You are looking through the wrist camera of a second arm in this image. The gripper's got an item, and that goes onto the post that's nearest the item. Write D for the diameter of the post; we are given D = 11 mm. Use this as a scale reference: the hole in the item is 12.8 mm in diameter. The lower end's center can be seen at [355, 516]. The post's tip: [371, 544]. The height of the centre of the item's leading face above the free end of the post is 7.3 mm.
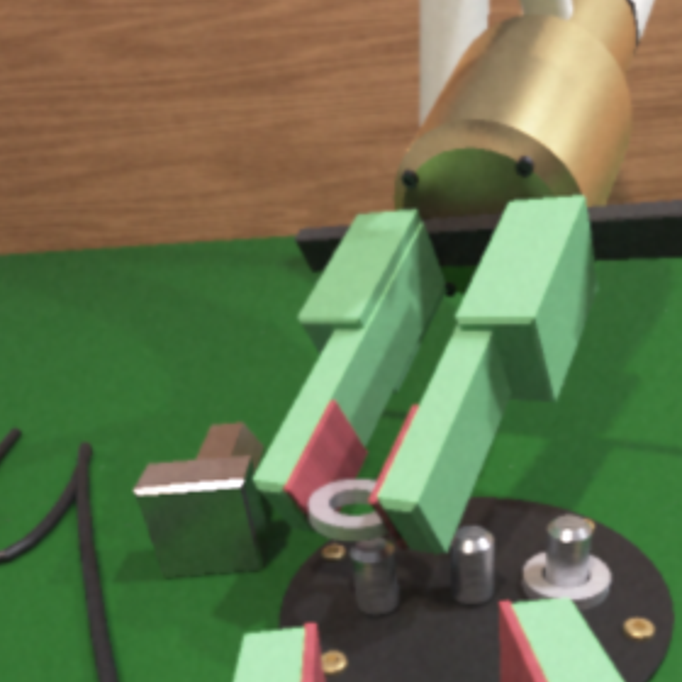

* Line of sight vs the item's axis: 58.2°
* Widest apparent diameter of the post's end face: 30 px
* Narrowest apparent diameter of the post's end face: 16 px
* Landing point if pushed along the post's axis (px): [359, 541]
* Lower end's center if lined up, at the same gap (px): [368, 519]
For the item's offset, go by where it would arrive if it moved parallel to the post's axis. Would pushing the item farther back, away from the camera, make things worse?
Yes
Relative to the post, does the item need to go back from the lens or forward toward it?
Forward toward the lens, 2 mm.
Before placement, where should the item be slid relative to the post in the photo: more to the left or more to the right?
It should be slid more to the right.
